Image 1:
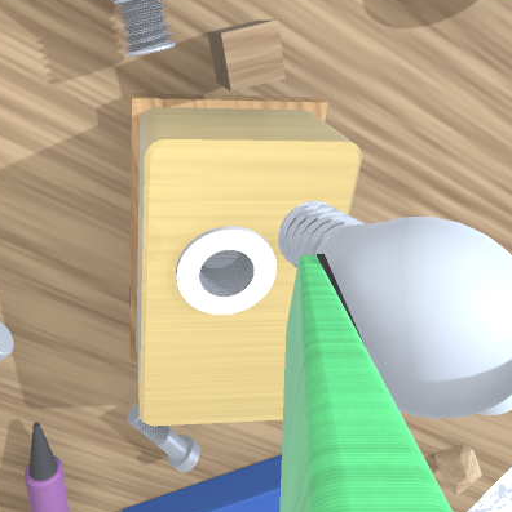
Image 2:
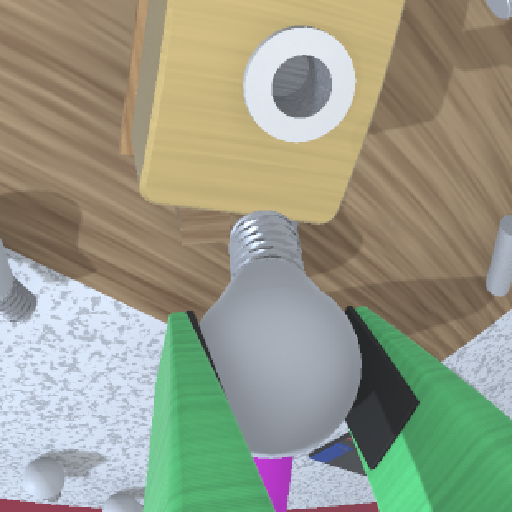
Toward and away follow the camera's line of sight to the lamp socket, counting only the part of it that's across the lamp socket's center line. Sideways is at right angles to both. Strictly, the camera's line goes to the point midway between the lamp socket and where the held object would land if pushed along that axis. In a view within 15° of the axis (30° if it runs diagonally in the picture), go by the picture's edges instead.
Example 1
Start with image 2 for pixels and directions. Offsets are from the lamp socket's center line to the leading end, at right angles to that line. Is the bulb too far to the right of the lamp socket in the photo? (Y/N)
N
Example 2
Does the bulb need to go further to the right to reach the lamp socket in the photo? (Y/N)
Y
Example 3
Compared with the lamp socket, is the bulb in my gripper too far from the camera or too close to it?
It's too far from the camera.
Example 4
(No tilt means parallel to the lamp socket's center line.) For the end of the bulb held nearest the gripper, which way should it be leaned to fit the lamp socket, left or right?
right
